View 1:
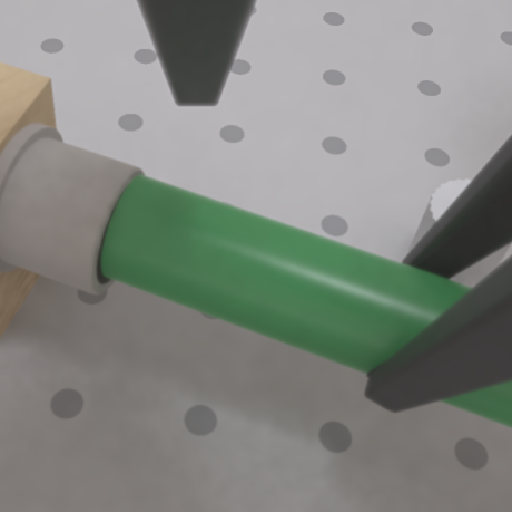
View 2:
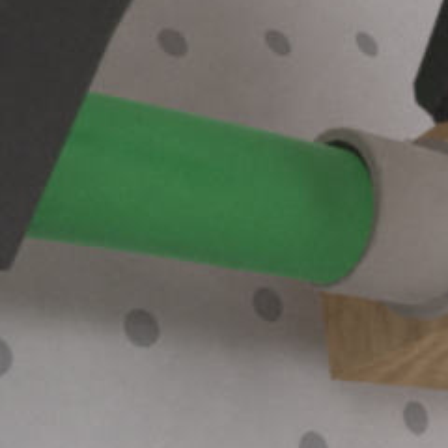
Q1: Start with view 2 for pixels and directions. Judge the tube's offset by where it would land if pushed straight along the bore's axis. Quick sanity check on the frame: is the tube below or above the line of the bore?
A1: Below
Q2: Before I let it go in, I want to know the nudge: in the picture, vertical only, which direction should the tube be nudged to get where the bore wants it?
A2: Up
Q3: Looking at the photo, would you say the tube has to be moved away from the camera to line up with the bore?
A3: Yes
